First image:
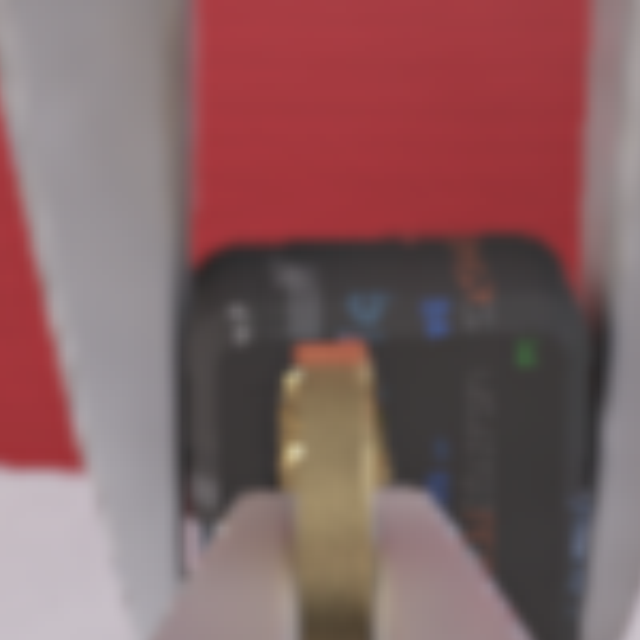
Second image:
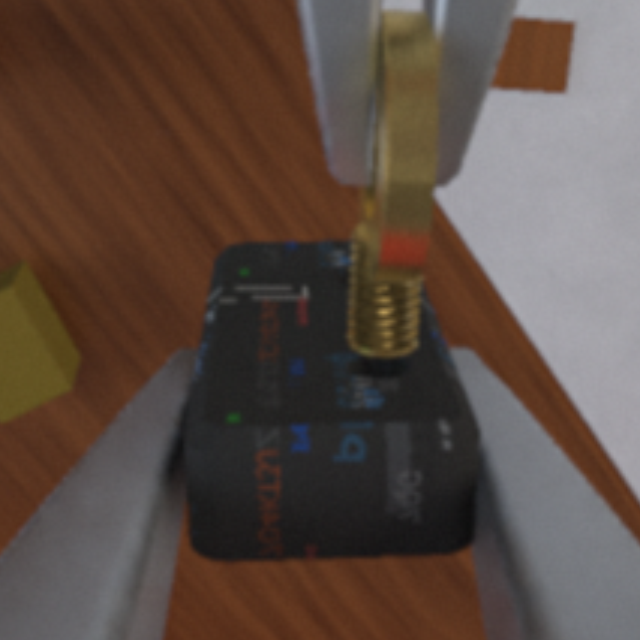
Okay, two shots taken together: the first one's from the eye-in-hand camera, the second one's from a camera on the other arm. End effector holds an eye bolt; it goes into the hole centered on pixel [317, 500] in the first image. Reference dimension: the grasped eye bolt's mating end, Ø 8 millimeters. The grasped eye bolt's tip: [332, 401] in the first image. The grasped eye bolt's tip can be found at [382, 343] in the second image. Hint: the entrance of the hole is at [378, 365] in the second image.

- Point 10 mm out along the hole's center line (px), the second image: [379, 291]

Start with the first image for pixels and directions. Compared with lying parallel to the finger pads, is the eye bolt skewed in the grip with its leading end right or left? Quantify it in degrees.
0°

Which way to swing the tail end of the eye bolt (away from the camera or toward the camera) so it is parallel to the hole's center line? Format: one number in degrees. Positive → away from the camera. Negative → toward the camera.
1

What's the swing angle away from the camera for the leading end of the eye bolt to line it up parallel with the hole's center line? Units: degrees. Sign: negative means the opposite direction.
-1
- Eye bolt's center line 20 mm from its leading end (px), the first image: [334, 527]
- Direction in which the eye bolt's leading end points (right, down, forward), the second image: [-0.04, 0.96, 0.29]
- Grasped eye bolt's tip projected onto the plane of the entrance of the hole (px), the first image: [326, 349]
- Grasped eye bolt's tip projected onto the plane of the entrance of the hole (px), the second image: [381, 418]

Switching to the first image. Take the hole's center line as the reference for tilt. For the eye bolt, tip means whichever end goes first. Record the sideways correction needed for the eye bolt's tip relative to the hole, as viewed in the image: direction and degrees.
Left, 2°

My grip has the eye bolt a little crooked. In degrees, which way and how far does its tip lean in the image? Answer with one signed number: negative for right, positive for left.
-2°

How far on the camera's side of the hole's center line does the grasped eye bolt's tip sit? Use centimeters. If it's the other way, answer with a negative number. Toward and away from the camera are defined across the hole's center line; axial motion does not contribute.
1.44
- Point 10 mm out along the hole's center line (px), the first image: [322, 562]

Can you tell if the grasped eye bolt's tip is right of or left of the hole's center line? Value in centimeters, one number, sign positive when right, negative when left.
0.20
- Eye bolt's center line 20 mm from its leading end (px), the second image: [392, 170]
